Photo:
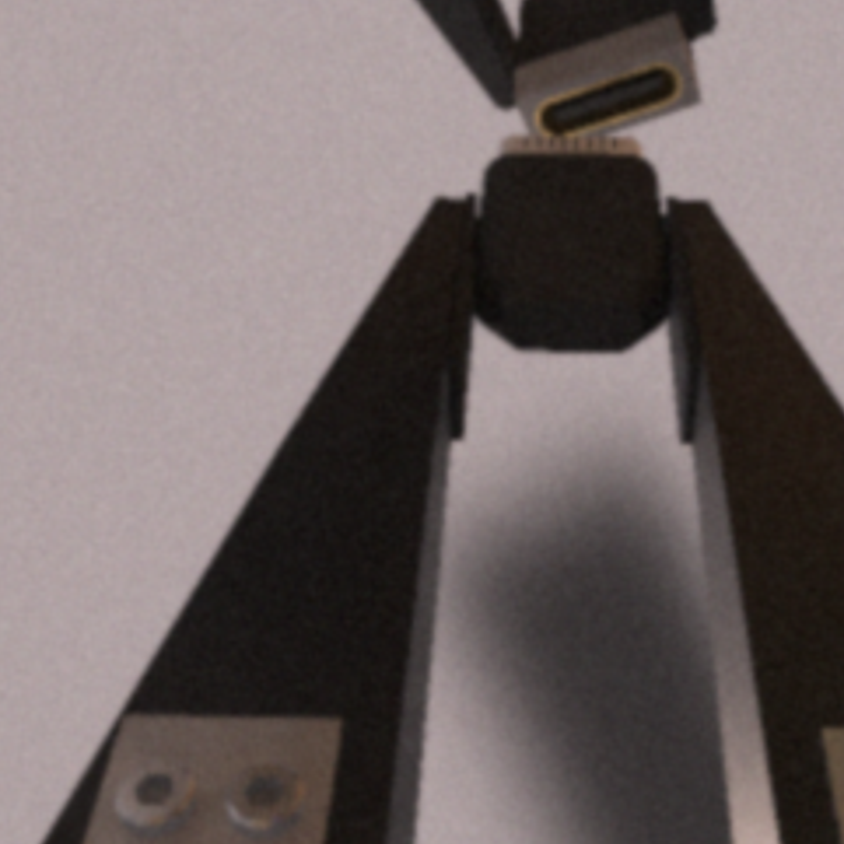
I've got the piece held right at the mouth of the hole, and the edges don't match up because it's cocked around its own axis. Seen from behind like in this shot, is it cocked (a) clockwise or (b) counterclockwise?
a
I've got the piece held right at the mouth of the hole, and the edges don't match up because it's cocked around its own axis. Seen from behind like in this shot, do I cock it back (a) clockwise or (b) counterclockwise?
b
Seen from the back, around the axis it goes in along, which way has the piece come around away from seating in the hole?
Clockwise
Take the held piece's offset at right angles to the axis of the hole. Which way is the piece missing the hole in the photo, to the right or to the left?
It's missing it to the left.
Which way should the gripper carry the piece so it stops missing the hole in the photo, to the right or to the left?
It should carry it to the right.
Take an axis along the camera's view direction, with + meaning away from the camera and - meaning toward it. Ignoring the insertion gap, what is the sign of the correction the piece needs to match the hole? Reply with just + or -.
-
